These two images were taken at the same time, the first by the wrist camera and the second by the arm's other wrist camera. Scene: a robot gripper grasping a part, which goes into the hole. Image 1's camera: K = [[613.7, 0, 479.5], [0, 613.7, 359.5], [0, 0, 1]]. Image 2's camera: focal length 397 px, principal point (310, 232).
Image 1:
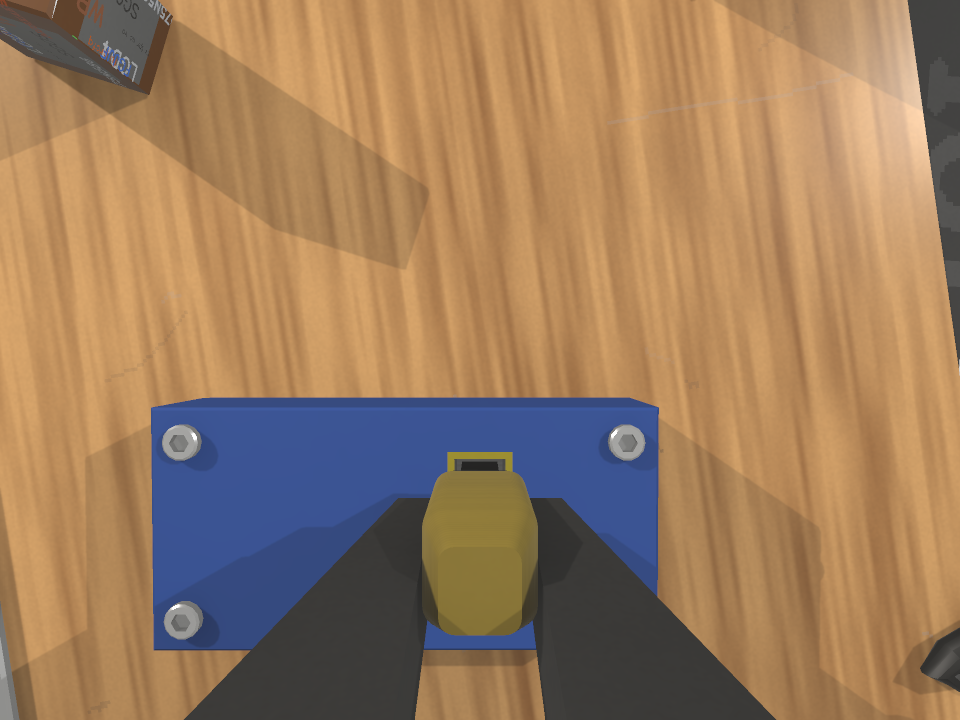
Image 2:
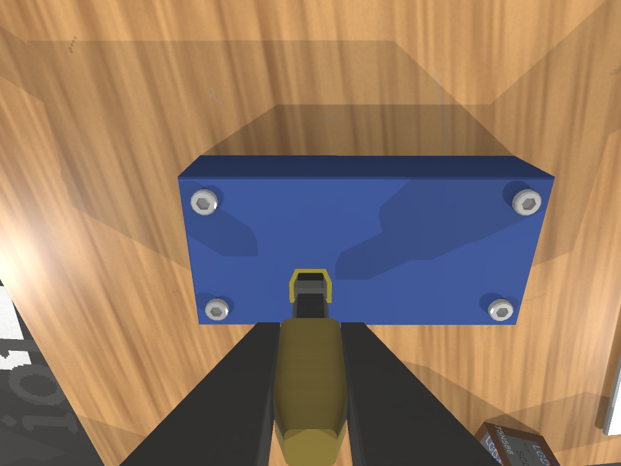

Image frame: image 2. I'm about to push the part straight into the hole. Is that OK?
Yes. It's lined up and straight, so push it straight in.

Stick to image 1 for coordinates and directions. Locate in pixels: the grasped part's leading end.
(479, 494)

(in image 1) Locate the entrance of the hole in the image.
(479, 482)

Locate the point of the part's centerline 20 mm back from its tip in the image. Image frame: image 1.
(479, 537)

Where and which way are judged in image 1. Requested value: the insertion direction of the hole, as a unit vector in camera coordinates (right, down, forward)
[0.00, -0.02, 1.00]

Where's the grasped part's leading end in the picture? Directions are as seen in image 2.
(310, 306)

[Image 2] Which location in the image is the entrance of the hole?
(310, 286)

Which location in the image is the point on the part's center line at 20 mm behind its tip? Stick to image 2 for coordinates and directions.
(310, 371)

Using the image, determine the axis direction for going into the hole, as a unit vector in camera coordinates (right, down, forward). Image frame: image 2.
[0.00, -0.42, 0.91]

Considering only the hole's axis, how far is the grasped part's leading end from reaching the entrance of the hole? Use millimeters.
8.6 mm

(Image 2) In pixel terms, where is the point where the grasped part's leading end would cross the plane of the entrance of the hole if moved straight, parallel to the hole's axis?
(310, 286)

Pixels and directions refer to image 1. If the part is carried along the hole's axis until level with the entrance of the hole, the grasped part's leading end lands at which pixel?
(479, 482)

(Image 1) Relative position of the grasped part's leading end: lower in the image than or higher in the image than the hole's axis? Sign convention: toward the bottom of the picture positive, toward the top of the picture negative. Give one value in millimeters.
0.0

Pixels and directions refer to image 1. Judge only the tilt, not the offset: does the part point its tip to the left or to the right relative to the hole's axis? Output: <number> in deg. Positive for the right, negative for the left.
0.2
